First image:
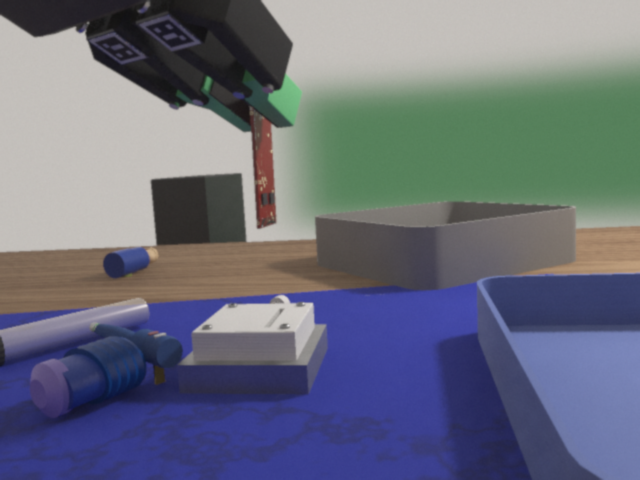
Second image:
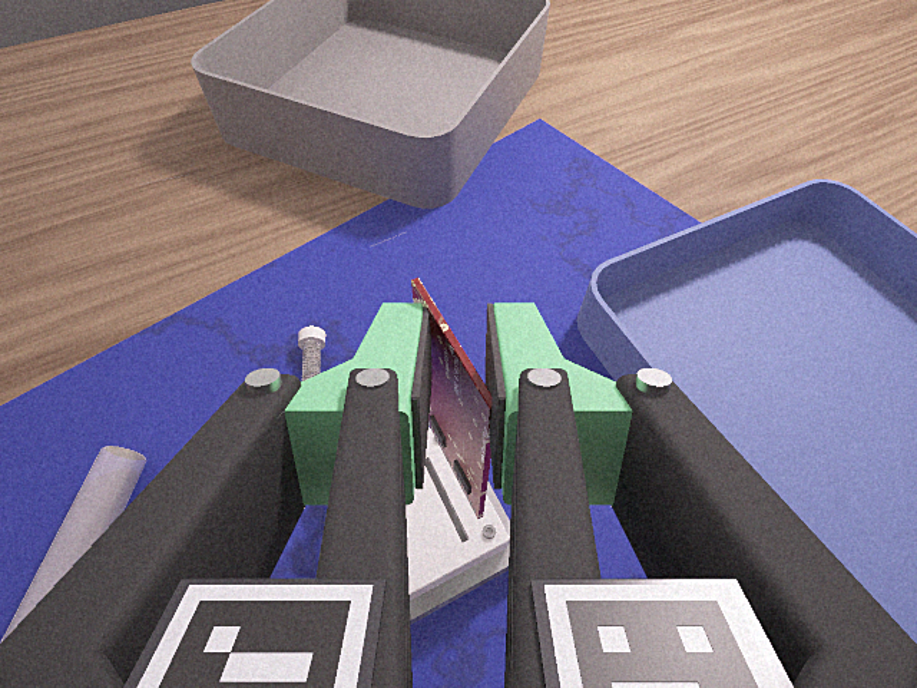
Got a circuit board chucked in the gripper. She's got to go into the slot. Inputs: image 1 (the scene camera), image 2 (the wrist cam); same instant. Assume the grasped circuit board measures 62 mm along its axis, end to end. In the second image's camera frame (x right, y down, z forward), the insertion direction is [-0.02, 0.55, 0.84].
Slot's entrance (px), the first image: [274, 317]
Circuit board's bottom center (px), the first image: [267, 226]
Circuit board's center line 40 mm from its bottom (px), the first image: [262, 137]
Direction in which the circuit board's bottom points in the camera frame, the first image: [0.05, 0.99, 0.09]
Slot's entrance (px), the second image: [444, 497]
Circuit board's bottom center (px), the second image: [453, 466]
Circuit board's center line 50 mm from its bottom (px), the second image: [451, 371]
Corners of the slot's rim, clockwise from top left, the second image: [422, 459], [428, 456], [469, 539], [462, 543]
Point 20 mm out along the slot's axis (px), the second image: [444, 479]
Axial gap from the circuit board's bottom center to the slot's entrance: 44.2 mm
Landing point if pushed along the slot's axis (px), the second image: [452, 510]
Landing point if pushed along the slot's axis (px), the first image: [273, 320]
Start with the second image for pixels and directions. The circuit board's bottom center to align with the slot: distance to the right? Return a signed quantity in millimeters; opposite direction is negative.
-2.7
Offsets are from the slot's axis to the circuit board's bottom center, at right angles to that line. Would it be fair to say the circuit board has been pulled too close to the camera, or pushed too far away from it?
pulled
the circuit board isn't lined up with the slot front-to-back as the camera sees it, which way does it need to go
back, away from the camera
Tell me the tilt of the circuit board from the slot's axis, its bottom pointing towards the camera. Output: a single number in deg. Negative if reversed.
+2
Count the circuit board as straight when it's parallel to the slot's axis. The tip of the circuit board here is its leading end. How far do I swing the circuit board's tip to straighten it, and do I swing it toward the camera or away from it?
2°, away from the camera
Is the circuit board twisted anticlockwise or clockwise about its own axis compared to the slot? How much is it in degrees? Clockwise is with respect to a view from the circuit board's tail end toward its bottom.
0°
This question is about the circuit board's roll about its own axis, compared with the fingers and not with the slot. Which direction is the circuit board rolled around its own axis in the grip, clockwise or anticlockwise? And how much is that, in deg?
Anticlockwise, 27°
